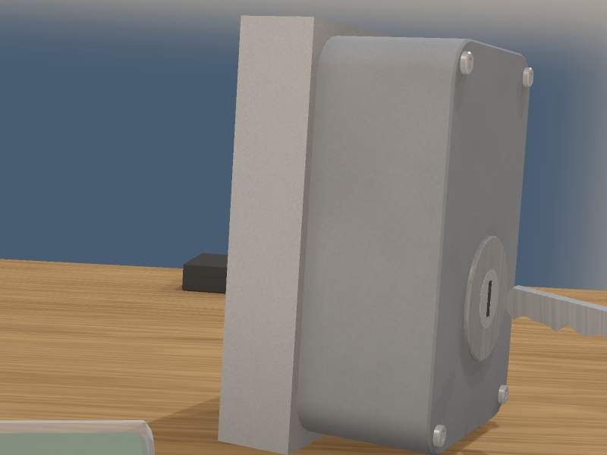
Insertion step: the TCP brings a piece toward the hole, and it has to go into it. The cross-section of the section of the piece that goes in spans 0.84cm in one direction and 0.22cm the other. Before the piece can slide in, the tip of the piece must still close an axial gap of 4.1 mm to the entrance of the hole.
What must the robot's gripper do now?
Swing the piece's tail end 6.2° toward the top of the picture and 18.1° to the far side, pivoting on its tip. Twist it 15.6° clockwise, as seen from its tail end. Then push it straight in.
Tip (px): (505, 300)
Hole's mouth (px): (488, 298)
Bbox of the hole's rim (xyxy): [485, 280, 491, 317]
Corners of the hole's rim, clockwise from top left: (488, 281), (491, 280), (489, 316), (485, 317)
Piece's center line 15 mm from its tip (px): (559, 314)
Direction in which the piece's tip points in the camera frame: [-0.70, -0.17, 0.70]
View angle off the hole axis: 73.6°
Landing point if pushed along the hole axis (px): (489, 298)
